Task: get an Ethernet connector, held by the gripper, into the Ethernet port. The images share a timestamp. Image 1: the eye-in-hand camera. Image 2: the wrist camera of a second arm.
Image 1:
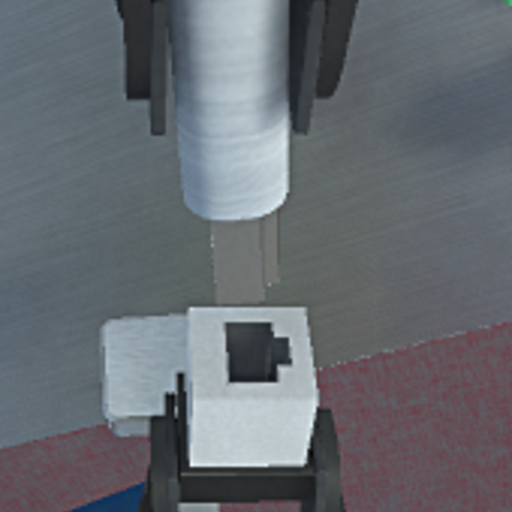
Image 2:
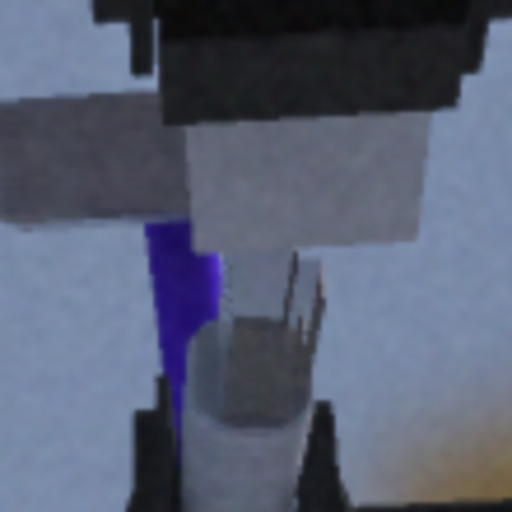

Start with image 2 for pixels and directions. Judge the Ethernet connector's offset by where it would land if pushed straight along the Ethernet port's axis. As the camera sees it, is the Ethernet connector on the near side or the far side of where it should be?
the near side

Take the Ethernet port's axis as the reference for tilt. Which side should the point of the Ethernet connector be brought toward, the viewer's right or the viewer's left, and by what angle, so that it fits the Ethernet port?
The viewer's left, 6°

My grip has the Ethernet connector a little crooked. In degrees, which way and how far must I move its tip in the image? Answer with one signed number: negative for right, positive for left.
6°

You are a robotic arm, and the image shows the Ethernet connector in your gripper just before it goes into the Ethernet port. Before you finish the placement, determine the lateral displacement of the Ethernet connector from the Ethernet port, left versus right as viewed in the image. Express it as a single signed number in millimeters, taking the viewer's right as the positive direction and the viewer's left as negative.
-3 mm

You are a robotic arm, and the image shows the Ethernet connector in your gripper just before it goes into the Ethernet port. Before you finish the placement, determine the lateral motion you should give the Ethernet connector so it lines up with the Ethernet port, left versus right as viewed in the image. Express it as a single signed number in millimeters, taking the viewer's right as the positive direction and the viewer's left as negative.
+3 mm

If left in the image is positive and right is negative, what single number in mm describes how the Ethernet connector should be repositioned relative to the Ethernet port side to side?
-3 mm
